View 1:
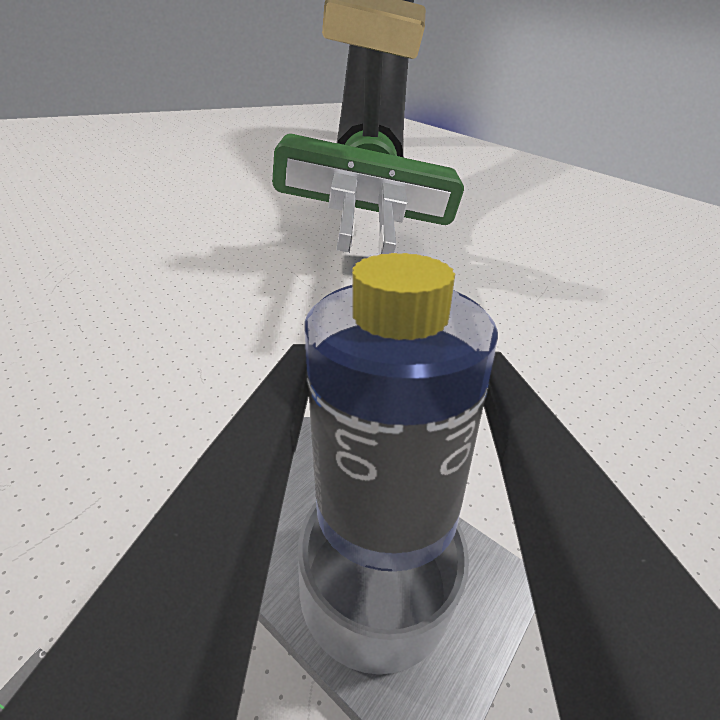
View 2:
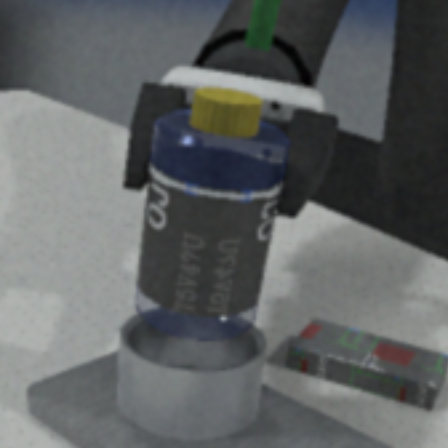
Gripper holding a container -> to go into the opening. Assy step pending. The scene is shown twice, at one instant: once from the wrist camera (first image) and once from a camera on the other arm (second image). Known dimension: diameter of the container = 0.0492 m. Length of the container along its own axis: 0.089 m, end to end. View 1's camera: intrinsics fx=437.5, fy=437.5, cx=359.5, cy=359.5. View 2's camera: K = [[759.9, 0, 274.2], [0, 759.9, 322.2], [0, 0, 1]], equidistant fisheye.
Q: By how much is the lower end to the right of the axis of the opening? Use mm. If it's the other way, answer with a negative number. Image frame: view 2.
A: -0.2

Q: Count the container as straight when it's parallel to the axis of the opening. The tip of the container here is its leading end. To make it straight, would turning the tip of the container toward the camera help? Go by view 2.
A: Yes

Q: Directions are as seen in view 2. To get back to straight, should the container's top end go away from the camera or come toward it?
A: Away

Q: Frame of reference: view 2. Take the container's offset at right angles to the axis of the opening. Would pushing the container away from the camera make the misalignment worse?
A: No

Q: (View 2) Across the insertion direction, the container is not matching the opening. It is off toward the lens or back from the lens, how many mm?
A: Toward the lens, 5.9 mm.

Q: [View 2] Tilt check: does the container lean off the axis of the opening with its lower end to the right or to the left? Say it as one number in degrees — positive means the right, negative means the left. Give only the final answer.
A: -3.1

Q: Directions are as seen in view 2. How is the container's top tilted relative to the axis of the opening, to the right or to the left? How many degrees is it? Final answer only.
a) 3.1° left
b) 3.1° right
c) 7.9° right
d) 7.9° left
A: b
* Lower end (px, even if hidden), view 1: (386, 508)
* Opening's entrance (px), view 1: (383, 544)
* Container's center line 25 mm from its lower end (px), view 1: (390, 457)
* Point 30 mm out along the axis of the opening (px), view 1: (393, 495)
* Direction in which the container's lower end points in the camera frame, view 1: [-0.01, 0.83, 0.55]
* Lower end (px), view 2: (194, 311)
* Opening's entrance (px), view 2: (193, 335)
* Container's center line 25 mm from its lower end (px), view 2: (203, 255)
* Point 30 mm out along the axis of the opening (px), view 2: (199, 268)
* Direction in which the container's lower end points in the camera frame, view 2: [-0.18, 0.86, 0.48]
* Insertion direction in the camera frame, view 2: [-0.12, 0.90, 0.42]
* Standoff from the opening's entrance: 14.0 mm
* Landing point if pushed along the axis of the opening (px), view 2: (192, 342)
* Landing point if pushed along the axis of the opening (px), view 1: (382, 529)

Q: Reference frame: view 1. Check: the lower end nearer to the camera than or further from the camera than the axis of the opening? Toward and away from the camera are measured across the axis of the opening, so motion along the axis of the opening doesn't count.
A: Further

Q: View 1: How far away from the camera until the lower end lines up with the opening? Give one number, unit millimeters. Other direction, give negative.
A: -5.8
